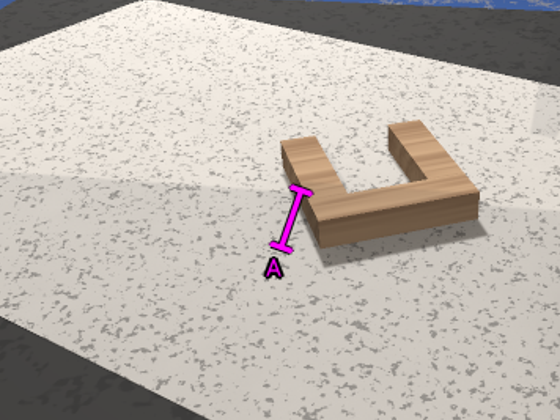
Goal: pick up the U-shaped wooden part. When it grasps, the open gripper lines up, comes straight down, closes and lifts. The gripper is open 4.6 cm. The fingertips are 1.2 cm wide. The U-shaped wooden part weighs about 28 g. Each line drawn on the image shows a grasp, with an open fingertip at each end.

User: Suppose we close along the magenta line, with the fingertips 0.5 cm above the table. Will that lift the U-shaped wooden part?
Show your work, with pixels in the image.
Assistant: Open fingertips: [281, 247] and [301, 190]
Way in: a finger hits the U-shaped wooden part at [295, 173].
Answer: No.
